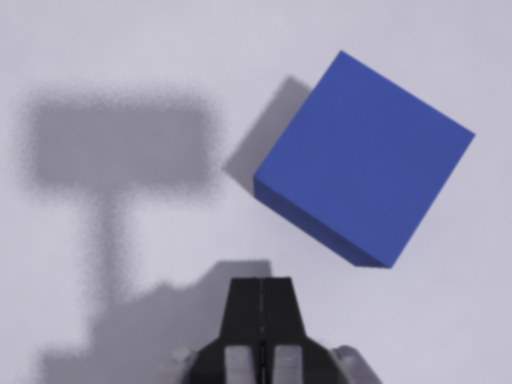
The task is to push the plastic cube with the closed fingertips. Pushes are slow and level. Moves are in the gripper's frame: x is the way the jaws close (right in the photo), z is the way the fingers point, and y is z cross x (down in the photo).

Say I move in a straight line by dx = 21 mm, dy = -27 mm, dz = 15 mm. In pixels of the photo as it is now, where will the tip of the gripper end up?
[316, 211]

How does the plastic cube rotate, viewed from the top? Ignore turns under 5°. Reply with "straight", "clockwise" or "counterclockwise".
straight
